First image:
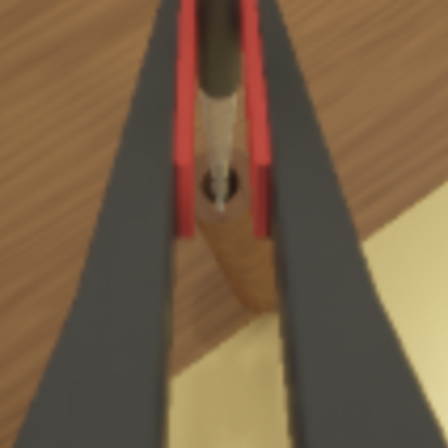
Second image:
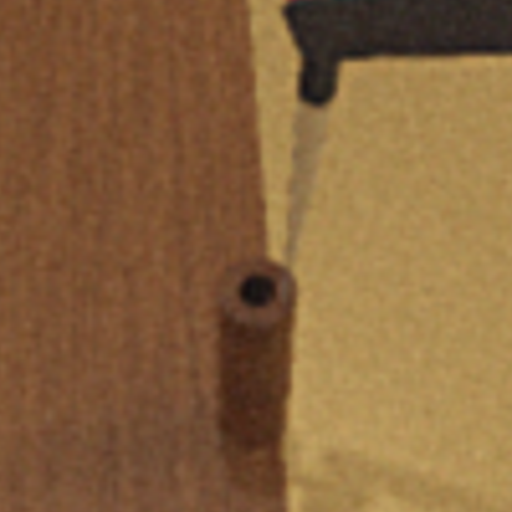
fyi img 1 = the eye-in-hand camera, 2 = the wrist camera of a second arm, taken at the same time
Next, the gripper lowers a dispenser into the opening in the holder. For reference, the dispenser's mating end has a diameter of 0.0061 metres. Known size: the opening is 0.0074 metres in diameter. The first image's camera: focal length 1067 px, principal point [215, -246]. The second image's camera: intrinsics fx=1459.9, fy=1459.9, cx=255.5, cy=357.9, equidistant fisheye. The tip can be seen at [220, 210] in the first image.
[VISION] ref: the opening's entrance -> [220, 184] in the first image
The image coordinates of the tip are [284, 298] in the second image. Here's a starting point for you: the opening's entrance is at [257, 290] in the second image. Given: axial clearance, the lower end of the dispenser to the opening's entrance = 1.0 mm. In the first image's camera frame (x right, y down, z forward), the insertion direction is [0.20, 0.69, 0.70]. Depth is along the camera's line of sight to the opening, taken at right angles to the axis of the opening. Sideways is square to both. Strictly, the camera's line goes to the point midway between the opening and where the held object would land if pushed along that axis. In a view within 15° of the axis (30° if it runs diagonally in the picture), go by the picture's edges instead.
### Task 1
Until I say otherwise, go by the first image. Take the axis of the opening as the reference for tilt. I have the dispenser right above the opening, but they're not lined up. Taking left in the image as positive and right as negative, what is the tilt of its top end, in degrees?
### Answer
-10°
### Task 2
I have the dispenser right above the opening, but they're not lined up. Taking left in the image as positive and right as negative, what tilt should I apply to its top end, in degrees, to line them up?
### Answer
10°
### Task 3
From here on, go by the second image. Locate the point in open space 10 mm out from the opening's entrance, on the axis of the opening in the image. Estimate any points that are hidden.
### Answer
[258, 260]
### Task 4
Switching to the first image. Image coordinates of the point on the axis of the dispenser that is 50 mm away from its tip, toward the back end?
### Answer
[219, 77]
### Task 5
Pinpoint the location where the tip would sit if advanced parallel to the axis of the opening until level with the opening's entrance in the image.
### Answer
[221, 212]
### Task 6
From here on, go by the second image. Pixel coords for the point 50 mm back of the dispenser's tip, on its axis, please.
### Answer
[316, 89]
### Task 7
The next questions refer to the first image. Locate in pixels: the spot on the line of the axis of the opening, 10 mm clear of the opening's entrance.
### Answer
[209, 161]
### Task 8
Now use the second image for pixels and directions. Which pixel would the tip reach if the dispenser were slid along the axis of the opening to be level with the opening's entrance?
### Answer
[284, 301]
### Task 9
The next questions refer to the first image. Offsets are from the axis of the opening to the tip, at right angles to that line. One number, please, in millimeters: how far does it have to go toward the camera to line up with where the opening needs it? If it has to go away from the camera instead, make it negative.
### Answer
-5.0 mm
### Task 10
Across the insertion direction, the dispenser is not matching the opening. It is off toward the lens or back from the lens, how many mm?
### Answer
Toward the lens, 5.0 mm.
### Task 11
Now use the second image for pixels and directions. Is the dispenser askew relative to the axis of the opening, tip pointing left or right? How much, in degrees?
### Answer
Left, 4°
